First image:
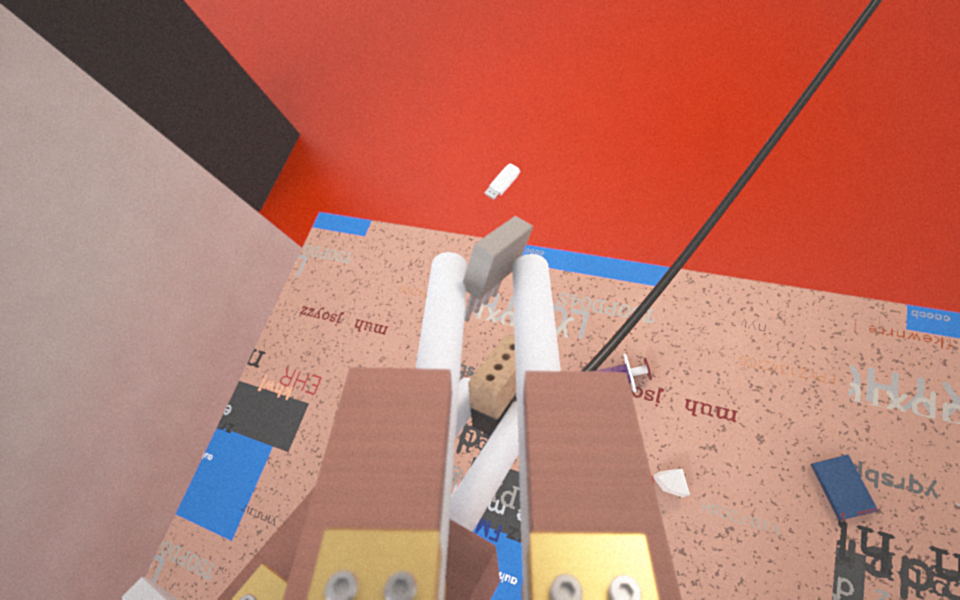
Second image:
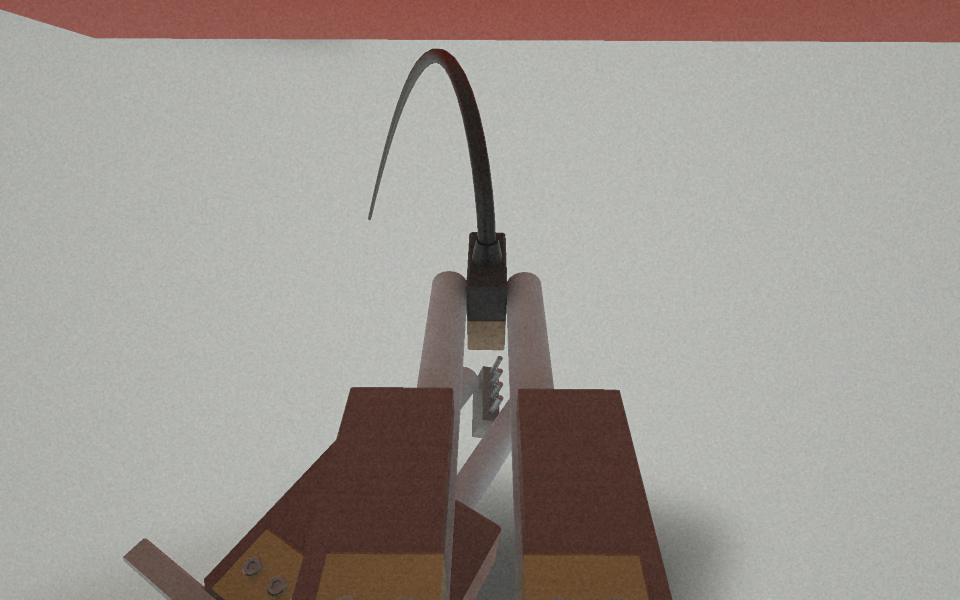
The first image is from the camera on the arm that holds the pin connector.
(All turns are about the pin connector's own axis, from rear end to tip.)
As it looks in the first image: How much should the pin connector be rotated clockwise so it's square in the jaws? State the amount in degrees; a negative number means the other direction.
-31
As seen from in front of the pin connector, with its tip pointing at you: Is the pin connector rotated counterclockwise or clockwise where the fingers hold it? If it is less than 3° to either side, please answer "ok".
counterclockwise
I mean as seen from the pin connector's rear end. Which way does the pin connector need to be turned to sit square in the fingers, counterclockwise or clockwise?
counterclockwise
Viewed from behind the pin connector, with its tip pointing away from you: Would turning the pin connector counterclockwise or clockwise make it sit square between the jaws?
counterclockwise
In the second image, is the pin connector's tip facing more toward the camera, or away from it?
toward
